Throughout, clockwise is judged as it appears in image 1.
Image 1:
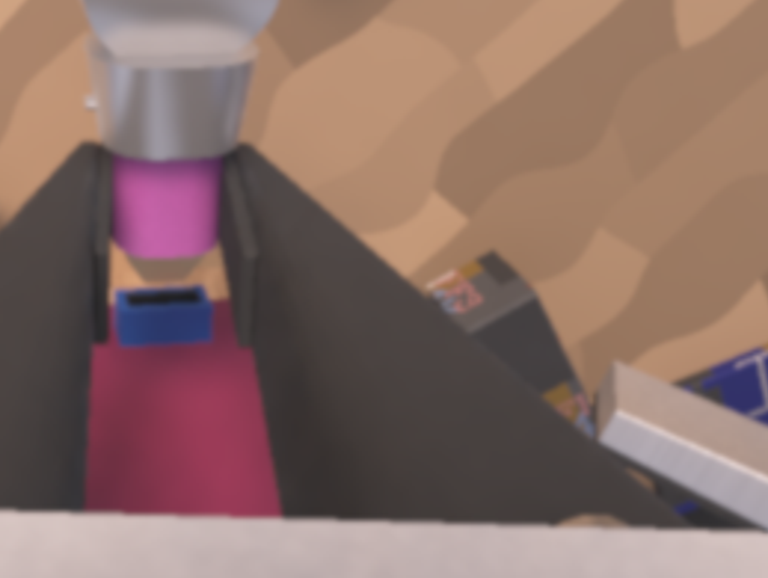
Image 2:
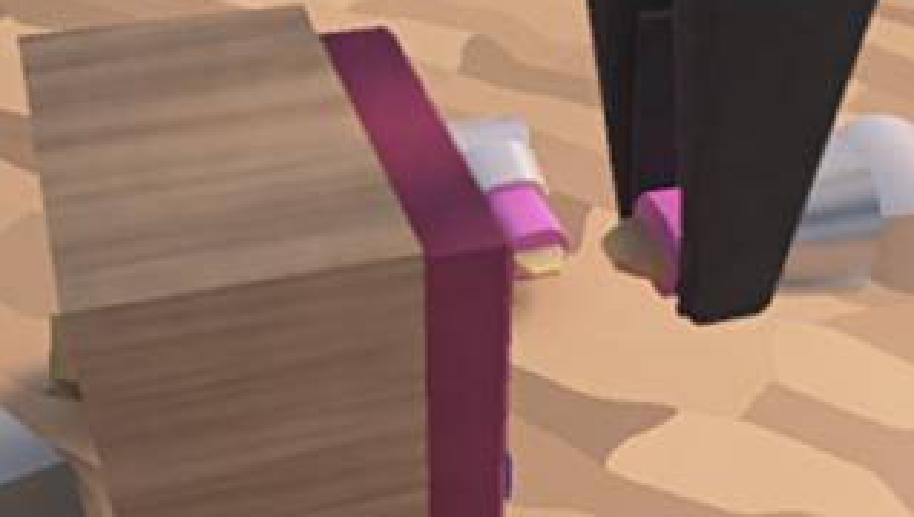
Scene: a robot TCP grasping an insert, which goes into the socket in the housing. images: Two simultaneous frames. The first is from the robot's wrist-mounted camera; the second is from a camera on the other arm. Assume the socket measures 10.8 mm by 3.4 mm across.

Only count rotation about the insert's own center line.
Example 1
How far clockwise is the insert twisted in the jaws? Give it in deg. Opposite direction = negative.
-9
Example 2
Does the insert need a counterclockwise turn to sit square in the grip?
no
